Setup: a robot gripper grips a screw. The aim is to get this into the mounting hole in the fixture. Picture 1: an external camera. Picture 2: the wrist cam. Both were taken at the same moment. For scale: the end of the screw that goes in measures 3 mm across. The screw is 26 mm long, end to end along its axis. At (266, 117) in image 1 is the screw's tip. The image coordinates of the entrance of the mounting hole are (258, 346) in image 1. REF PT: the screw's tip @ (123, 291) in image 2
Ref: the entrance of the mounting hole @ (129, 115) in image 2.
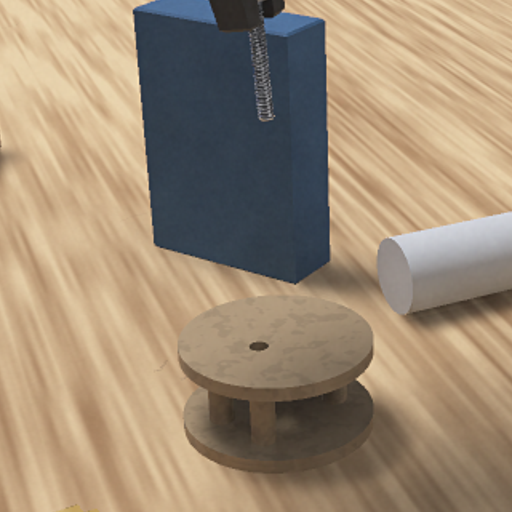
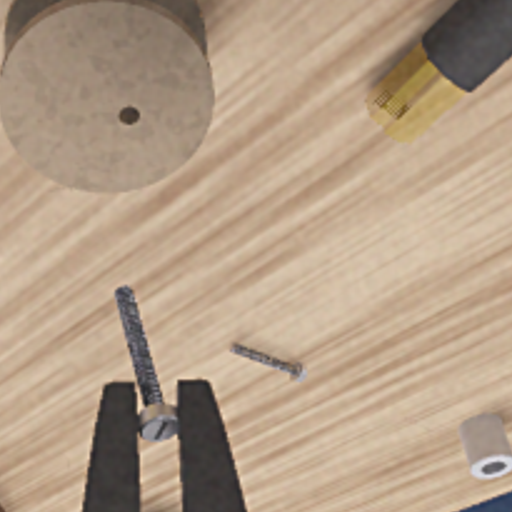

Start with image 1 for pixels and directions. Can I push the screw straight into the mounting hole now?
Not yet. Swing the screw's tail end 3.4 degrees right and 8.9 degrees farther from the camera, pivoting on its tip. Shift the screw 3 mm left and 1 mm closer to the camera. Then guide it straight in.
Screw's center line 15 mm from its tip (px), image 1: (257, 41)
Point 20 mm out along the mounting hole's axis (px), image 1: (254, 254)
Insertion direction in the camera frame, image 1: [0.00, 0.87, 0.49]
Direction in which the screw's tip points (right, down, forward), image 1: [0.04, 0.78, 0.63]
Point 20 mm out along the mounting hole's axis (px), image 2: (132, 187)
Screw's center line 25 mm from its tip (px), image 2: (159, 426)
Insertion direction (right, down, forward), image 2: [-0.03, -0.81, 0.58]
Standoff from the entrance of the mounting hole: 47 mm
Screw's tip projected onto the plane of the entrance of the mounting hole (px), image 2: (116, 102)
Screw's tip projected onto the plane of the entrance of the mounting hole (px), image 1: (276, 343)
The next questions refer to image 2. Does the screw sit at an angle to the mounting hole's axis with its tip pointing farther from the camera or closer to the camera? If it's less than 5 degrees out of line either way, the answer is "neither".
neither
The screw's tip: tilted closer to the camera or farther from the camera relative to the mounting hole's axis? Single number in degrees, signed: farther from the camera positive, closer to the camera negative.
0.8
